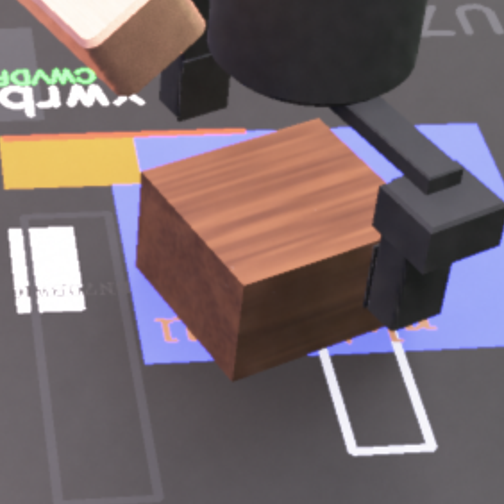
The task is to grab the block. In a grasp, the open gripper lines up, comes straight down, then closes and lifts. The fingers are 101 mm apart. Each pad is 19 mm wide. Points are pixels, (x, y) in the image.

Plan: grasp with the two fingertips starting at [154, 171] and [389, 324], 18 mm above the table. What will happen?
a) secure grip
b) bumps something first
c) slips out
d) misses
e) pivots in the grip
a
